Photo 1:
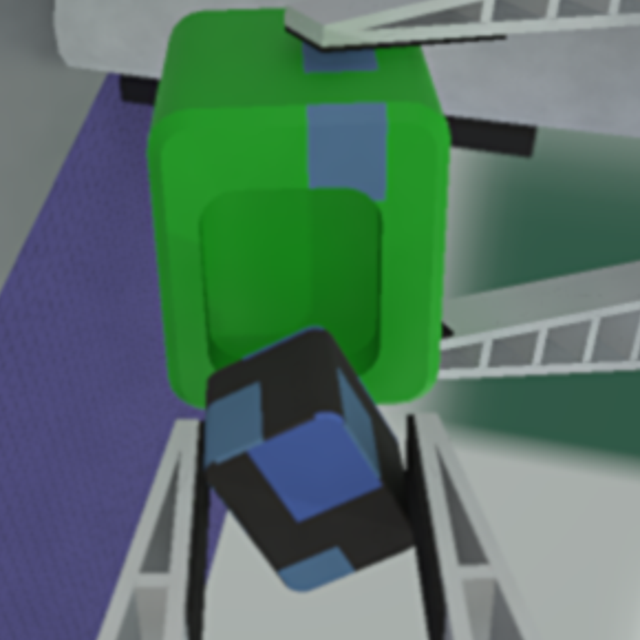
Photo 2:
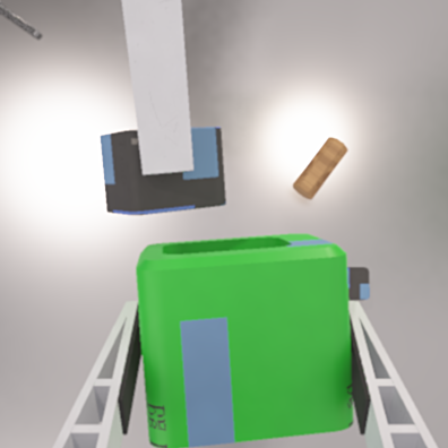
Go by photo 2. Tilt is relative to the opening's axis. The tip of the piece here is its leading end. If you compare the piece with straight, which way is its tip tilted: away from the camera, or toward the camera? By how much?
Away from the camera, 2 degrees
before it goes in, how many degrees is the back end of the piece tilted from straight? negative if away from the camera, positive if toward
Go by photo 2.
+2°
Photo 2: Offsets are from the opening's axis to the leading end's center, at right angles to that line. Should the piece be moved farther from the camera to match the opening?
Yes
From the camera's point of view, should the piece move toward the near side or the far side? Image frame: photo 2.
Toward the far side.
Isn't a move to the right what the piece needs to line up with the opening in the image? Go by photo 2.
Yes
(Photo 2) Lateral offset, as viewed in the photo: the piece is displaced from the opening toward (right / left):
Left
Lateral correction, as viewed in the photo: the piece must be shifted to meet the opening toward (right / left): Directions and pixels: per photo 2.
Right
